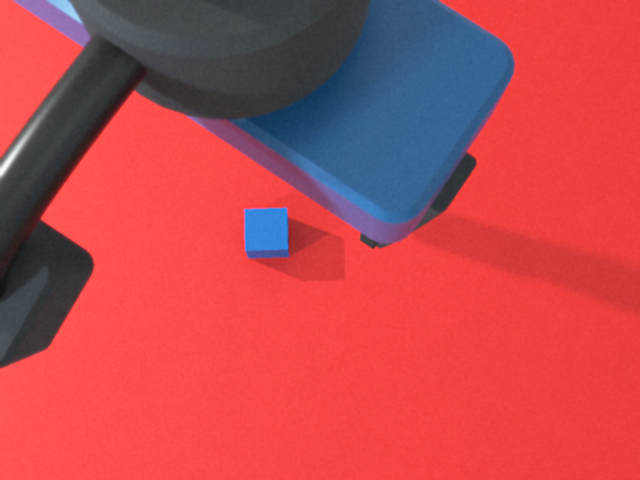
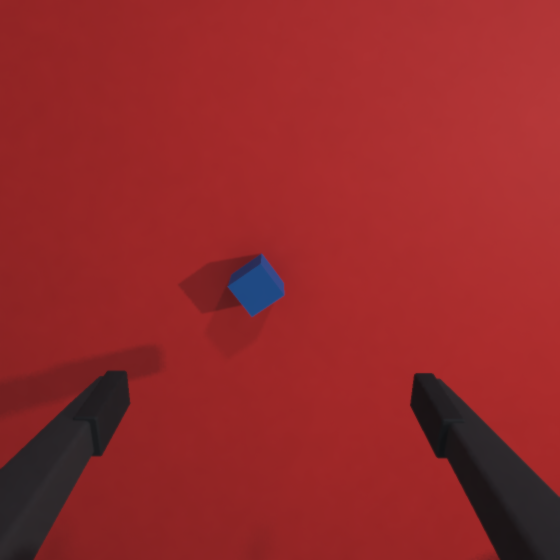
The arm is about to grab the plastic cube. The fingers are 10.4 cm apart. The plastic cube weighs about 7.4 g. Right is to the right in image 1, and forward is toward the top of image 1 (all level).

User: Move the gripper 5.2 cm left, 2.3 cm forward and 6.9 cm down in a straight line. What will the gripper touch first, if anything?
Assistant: The plastic cube
